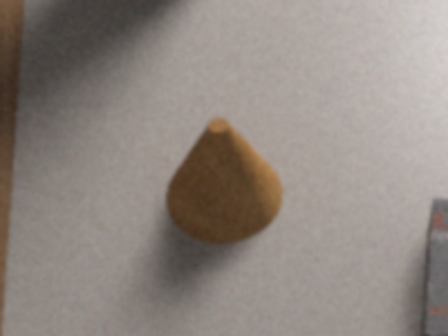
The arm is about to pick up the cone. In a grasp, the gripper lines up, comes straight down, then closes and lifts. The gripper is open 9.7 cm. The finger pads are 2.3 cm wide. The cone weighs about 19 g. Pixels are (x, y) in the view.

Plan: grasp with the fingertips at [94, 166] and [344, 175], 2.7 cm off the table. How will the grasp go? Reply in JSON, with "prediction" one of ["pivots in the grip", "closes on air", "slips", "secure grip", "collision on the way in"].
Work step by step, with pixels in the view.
Way in: clear.
The fingers overlap it by 1.8 cm from their tips.
Width at the pads: 2.3 cm
Once gripped, the pads press on it about 25° from head-on.
Weight: about 19 g
Center of mass: [222, 175], 0.3 cm horizontally from the middle of where it's gripped
The pads can hold that.
Answer: {"prediction": "secure grip"}
